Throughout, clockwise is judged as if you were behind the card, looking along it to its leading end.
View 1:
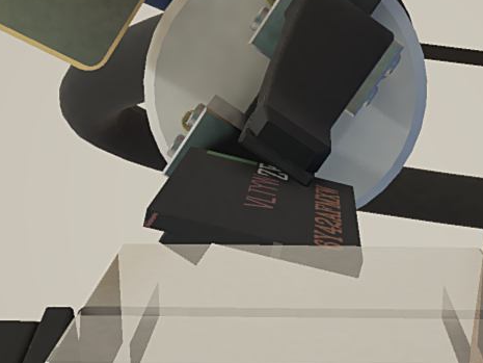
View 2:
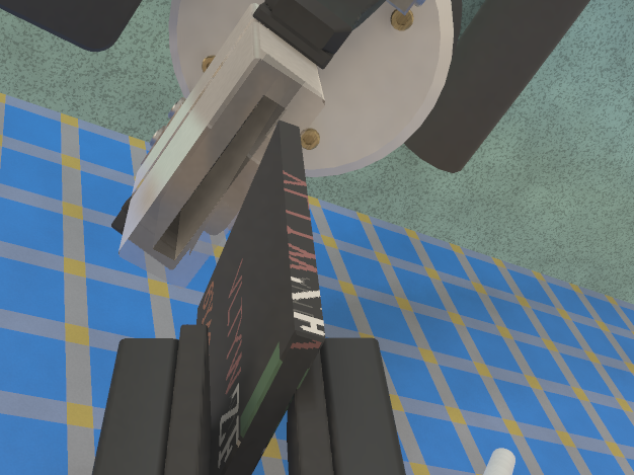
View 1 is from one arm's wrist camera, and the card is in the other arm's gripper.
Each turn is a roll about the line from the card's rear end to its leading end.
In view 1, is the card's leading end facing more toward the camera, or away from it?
toward
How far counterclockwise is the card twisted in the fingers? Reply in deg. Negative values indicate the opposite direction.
-21
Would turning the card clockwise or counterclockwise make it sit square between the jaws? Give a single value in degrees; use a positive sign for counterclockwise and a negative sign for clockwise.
21
